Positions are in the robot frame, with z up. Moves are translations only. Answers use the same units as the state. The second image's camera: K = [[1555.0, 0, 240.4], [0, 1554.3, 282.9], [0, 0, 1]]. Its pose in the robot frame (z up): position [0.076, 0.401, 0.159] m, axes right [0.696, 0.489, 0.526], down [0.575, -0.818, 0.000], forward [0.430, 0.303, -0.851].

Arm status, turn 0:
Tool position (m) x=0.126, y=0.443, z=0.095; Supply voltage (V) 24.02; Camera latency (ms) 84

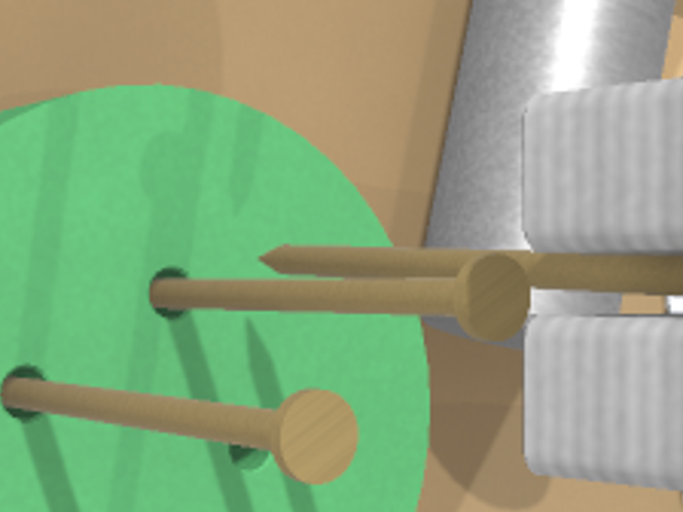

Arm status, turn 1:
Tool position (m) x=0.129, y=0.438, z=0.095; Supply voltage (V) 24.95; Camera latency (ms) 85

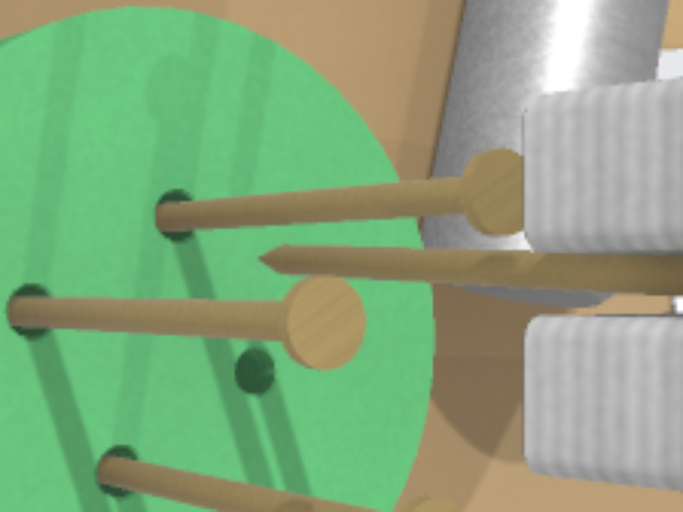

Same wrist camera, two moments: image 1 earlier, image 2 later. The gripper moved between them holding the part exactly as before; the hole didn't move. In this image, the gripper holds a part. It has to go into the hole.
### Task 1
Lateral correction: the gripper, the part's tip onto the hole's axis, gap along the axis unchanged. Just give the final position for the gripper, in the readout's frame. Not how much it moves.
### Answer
x=0.137, y=0.432, z=0.095
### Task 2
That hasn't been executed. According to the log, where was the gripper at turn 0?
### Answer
x=0.126, y=0.443, z=0.095
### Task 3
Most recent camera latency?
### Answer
85 ms
